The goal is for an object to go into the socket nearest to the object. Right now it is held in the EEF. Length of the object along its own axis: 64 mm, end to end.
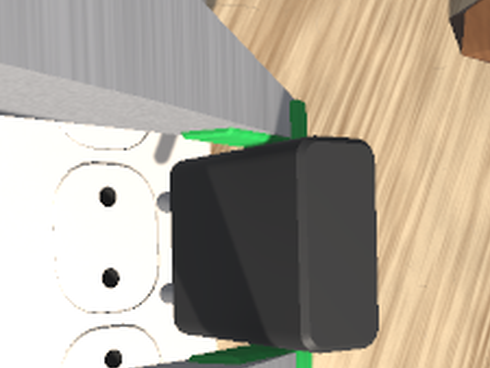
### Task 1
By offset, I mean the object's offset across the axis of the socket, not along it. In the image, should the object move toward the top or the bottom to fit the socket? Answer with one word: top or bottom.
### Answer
top
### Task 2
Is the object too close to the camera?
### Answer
Yes.
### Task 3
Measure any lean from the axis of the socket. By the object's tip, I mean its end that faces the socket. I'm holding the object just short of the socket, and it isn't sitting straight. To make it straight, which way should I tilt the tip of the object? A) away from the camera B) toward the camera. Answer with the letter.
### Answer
B
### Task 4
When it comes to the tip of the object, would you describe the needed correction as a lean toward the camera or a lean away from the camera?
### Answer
Toward
